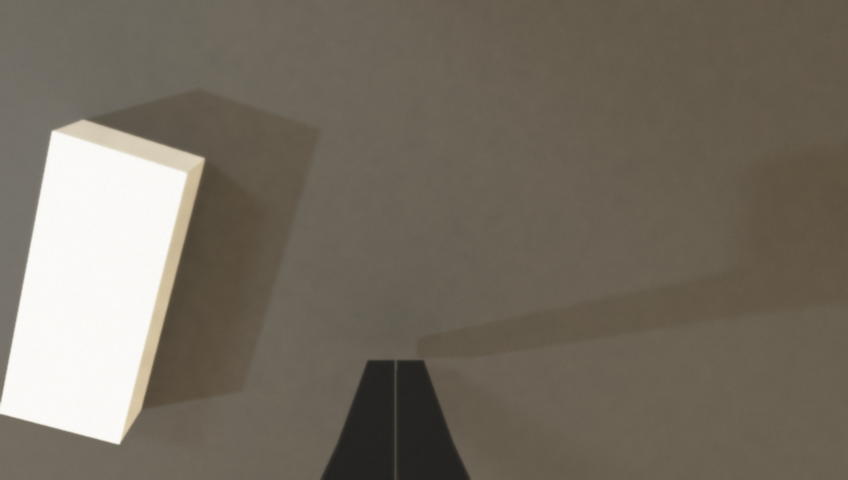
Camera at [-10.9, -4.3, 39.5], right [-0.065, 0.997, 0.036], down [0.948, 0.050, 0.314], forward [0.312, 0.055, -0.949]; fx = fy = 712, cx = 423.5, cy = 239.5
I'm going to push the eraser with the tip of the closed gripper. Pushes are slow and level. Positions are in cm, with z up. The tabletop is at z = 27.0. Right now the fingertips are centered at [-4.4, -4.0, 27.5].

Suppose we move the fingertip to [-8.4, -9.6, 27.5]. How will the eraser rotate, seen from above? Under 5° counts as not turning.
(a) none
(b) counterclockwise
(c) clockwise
b
